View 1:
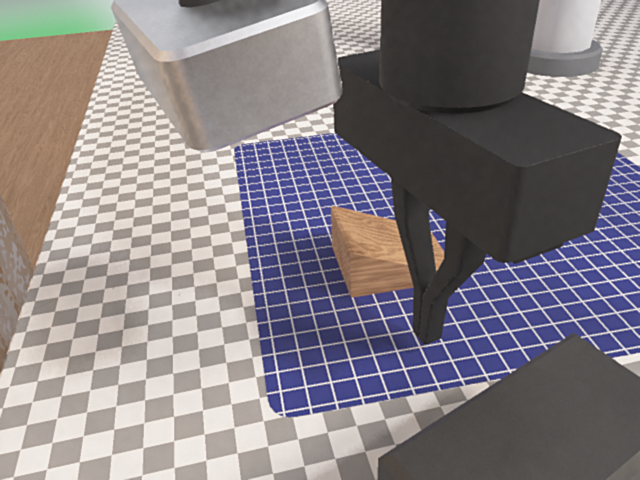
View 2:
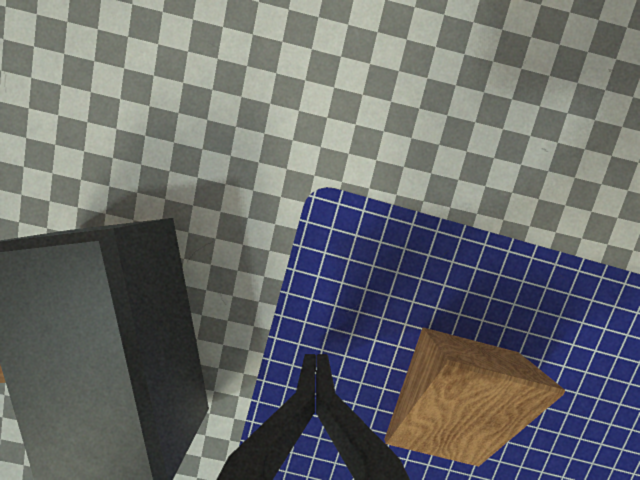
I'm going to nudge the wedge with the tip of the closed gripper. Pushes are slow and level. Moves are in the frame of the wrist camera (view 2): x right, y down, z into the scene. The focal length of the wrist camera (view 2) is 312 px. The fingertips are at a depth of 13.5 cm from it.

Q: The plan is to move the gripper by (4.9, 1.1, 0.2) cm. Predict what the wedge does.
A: It slides along with almost no turn.

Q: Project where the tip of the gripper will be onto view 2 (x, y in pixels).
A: (428, 387)
